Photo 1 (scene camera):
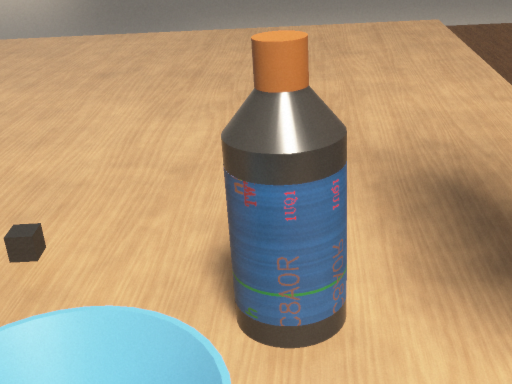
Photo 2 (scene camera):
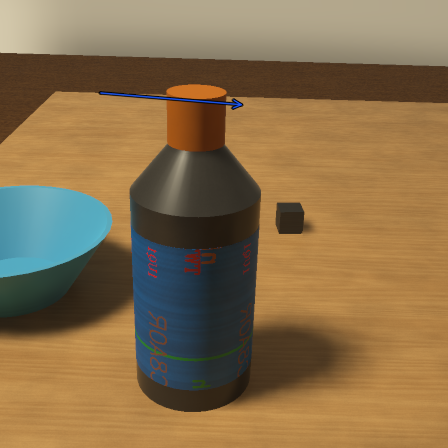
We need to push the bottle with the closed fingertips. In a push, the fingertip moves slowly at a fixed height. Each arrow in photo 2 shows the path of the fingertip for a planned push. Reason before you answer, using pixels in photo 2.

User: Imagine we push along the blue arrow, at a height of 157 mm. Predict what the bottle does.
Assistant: Center of mass: (194, 272)
Path: (100, 92) to (241, 104)
The push is 157 mm up, and the edge of the base is 33 mm past the center of mass.
Tipping takes table friction over about 0.2, and most tables have more.
Answer: It starts to tip over.
